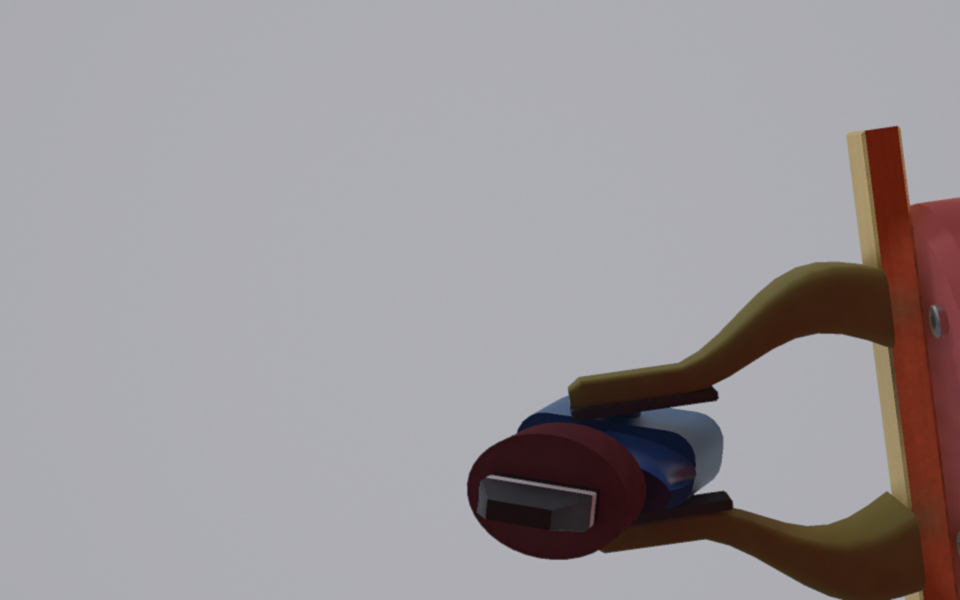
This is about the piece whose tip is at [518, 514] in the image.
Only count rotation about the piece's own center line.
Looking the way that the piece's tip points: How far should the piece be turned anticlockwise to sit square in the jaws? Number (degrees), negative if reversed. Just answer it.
-13
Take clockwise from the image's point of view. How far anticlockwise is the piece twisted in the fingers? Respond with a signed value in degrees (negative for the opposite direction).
-13
